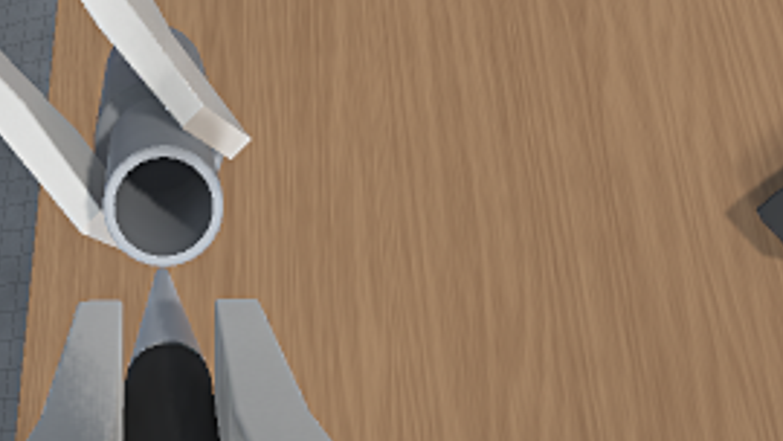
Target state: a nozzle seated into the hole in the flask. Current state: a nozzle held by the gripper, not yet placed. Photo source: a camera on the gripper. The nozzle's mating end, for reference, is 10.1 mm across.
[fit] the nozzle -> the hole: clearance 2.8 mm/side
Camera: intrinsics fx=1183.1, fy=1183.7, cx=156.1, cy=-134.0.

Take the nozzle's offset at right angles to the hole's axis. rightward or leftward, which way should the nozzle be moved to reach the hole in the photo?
rightward

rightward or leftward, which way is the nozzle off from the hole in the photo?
leftward

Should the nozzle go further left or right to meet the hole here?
right

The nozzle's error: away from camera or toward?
Away from the camera.
